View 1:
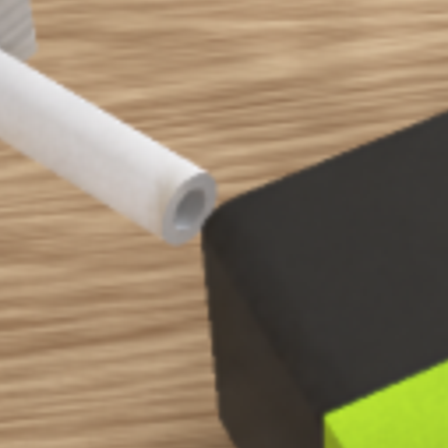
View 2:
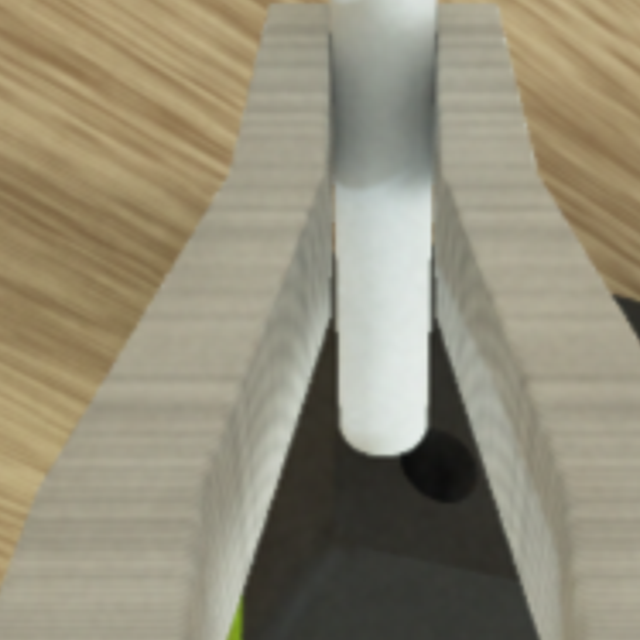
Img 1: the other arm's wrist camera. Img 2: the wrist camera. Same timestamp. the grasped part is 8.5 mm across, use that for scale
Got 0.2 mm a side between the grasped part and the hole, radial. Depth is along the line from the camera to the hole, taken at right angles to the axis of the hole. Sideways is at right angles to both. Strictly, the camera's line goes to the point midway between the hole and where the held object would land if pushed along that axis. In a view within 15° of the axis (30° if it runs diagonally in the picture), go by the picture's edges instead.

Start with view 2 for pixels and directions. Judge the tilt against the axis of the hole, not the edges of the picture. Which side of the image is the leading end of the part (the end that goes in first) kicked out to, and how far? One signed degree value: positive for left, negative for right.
-22°
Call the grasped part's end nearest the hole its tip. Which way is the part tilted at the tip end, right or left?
Right
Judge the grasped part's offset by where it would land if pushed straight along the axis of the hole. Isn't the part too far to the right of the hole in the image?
No
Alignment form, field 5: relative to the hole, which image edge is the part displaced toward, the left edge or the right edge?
Left edge
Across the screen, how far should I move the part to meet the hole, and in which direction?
7.1 mm to the right
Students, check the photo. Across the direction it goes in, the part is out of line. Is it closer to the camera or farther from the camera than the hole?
Closer
